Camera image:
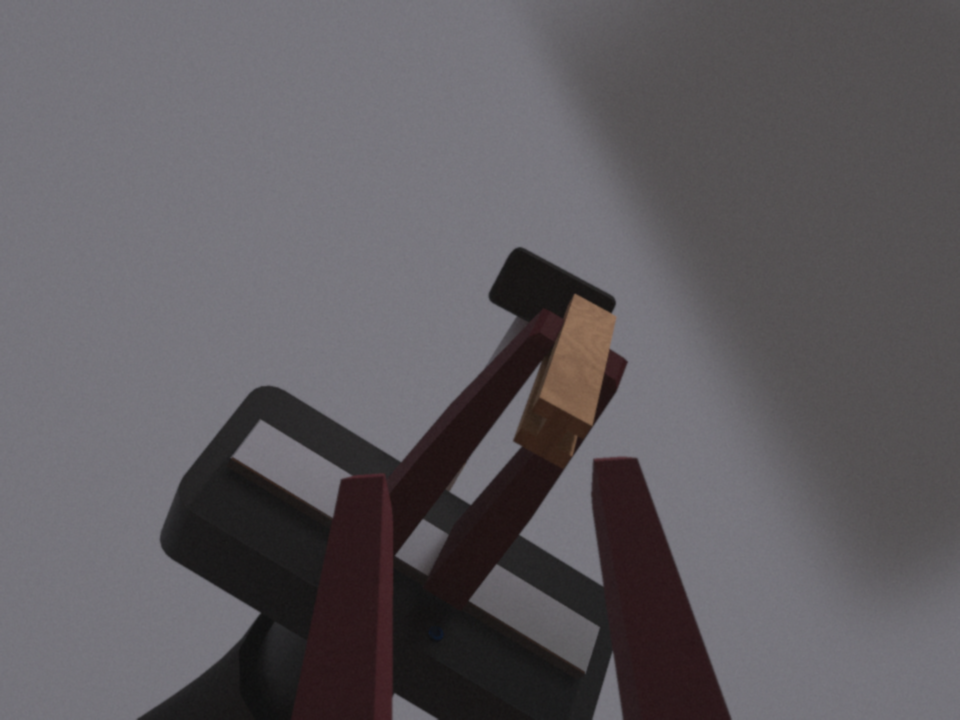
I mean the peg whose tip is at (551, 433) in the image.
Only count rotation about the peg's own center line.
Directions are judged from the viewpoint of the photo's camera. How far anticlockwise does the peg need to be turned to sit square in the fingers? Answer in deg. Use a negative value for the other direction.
-4

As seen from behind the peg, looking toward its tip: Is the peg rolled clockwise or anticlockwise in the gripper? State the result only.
clockwise

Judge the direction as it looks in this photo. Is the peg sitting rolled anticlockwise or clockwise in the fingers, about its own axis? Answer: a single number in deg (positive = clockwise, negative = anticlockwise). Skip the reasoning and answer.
-4

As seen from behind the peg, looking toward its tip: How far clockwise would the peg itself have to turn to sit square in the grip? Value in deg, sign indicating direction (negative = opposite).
-4
